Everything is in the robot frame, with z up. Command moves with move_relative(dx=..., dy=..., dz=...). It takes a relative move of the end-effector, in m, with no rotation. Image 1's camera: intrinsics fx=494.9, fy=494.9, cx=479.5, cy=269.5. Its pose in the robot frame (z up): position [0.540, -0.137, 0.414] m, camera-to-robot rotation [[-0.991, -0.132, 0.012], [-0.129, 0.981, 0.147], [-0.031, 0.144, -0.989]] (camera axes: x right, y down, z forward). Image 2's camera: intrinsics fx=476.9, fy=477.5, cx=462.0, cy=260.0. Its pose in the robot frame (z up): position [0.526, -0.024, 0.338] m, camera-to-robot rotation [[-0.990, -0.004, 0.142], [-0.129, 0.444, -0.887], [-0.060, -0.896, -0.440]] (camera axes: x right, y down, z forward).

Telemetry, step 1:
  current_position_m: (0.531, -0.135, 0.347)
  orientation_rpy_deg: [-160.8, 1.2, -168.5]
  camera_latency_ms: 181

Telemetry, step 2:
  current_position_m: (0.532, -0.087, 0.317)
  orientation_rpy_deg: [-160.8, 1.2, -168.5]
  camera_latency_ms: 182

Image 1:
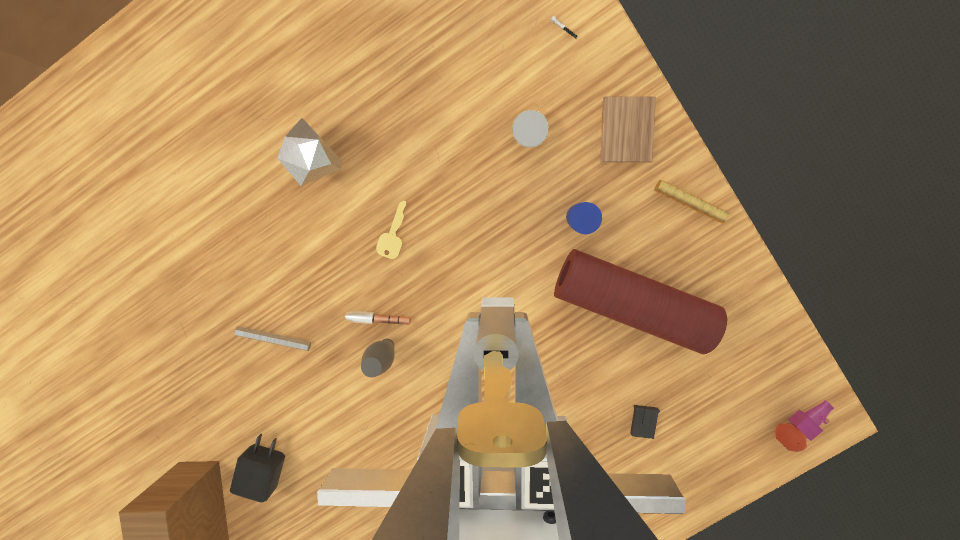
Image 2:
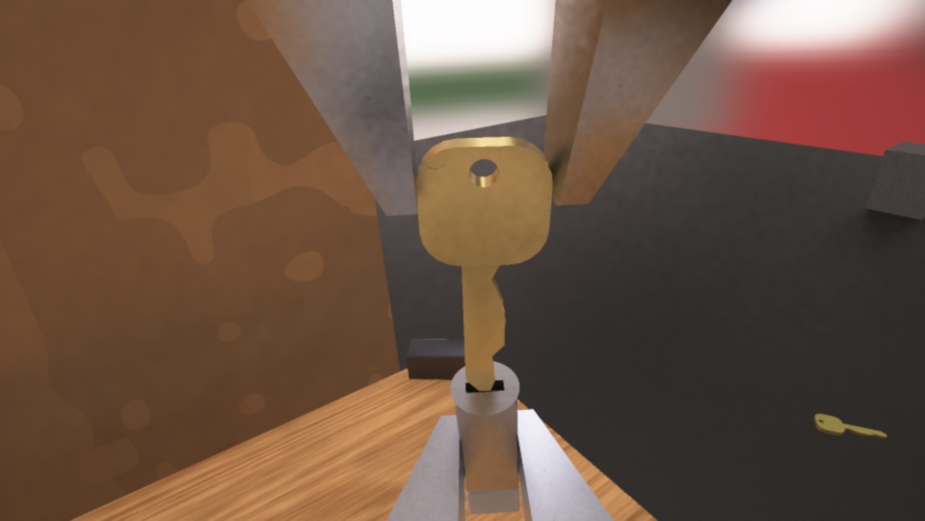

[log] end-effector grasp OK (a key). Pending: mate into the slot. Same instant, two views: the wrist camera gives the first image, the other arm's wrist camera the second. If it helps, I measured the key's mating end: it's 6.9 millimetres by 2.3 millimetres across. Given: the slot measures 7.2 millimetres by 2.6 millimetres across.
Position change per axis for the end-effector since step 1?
(0.001, 0.048, -0.030)

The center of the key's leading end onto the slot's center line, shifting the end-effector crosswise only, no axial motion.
move_relative(dx=0.000, dy=0.000, dz=0.000)

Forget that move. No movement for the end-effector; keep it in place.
move_relative(dx=0.000, dy=0.000, dz=0.000)
